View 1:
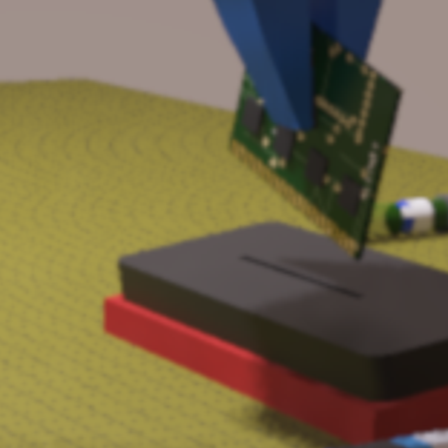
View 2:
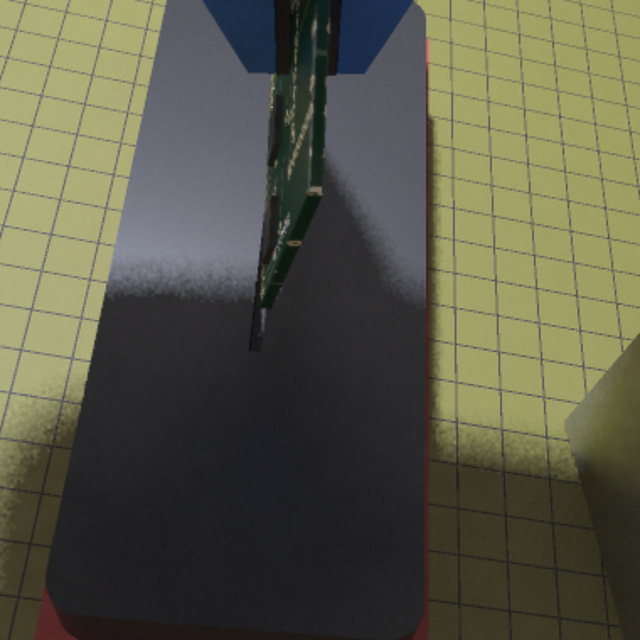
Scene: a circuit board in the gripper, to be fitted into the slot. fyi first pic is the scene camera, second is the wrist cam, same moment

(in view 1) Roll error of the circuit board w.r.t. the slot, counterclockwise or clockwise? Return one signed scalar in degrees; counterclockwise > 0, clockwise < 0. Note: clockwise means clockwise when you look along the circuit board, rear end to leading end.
4

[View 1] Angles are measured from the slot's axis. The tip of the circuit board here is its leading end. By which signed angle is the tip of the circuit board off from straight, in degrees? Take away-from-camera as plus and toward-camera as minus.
+15°

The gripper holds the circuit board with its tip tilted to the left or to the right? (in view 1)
The tip is tilted to the left.
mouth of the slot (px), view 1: (298, 276)
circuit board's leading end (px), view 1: (292, 203)
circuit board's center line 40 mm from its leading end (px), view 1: (326, 50)
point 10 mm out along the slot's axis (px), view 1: (295, 236)
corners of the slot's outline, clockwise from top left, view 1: (239, 257), (246, 256), (364, 295), (357, 297)
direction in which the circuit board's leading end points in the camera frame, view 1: [-0.13, 0.80, 0.59]
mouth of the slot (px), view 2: (270, 208)
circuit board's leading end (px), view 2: (274, 125)
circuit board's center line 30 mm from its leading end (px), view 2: (305, 14)
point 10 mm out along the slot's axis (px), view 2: (272, 164)
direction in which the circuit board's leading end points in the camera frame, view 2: [-0.15, 0.19, 0.97]
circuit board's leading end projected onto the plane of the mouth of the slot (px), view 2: (270, 208)
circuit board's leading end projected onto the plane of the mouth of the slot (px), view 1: (299, 276)

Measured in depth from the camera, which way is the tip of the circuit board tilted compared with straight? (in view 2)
Away from the camera

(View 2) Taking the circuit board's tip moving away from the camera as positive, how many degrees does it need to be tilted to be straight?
-21°
